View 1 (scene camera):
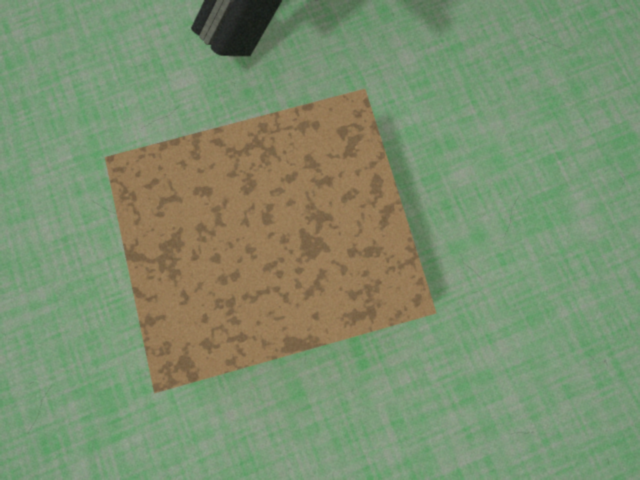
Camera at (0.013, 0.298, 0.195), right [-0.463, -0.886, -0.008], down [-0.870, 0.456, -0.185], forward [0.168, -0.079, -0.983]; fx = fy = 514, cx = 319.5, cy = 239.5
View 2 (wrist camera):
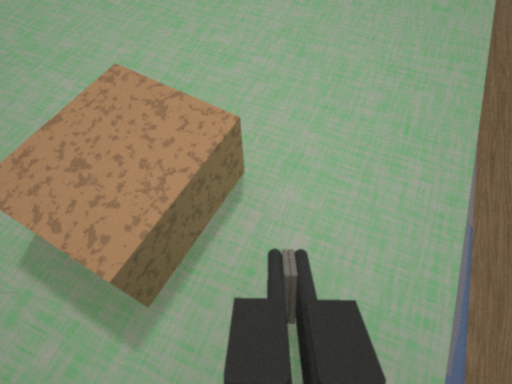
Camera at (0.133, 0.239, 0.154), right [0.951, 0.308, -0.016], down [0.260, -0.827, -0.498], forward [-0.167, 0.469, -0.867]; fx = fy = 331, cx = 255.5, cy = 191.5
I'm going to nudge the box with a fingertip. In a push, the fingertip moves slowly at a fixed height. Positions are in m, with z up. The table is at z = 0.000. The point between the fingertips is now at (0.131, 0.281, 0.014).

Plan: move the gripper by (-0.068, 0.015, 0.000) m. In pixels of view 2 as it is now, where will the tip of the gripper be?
(159, 200)

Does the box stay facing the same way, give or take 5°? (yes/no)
yes
